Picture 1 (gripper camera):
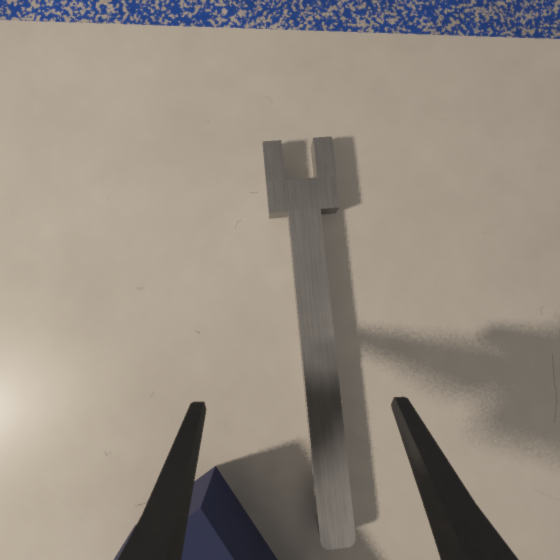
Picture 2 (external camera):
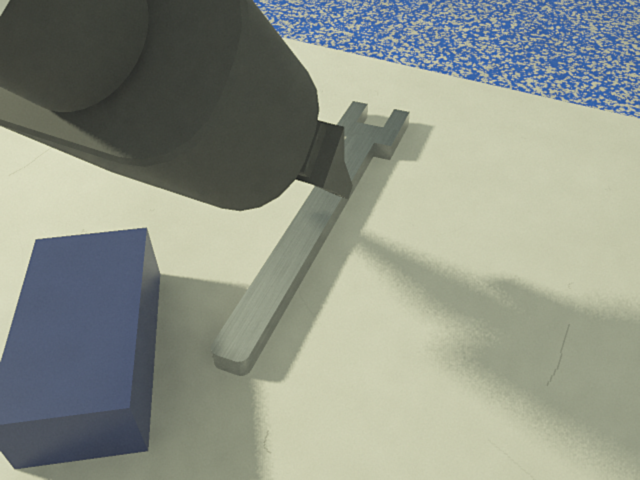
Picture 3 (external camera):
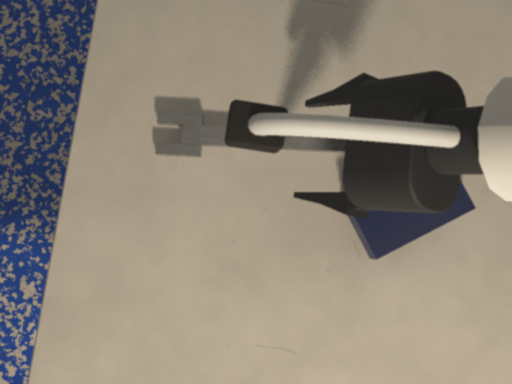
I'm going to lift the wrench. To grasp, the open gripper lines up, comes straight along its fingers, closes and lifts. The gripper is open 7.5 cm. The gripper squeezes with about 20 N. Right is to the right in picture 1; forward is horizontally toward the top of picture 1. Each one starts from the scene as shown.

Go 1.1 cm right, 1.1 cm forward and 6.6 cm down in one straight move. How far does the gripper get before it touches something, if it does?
About 4.7 cm

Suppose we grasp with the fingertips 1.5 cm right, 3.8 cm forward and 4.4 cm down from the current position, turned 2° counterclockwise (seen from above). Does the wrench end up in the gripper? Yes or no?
Yes

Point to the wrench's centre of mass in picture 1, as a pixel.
(313, 312)

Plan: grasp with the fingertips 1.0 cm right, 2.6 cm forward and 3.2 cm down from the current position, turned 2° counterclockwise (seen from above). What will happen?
The fingers miss it, and close on air.

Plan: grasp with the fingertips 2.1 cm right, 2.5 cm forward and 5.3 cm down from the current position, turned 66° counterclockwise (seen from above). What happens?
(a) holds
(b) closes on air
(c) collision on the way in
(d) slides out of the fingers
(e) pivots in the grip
c

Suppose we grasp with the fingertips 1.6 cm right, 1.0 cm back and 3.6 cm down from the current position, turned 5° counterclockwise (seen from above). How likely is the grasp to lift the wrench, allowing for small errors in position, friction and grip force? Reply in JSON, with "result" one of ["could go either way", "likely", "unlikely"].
{"result": "could go either way"}

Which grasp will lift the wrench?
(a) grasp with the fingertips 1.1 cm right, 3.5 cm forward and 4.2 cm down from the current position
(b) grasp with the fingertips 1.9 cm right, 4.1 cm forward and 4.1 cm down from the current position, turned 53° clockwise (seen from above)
(a)

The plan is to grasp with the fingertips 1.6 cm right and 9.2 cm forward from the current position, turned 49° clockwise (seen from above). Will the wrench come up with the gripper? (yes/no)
no
